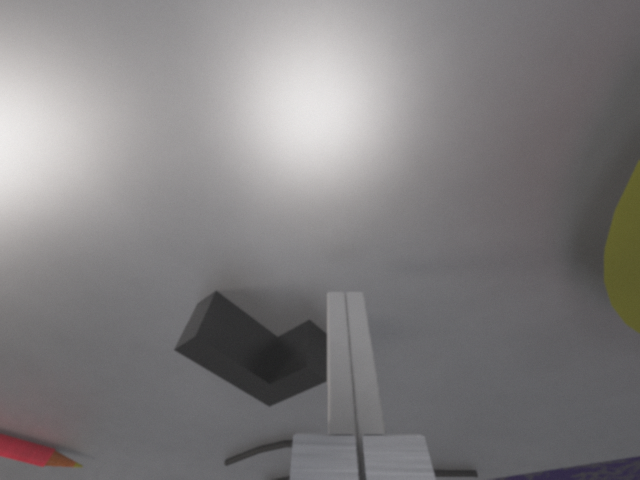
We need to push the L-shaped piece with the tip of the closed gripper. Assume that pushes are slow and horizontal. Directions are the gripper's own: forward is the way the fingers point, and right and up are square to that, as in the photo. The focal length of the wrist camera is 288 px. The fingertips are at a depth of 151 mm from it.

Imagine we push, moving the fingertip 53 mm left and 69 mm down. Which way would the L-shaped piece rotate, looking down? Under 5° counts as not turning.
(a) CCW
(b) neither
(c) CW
c
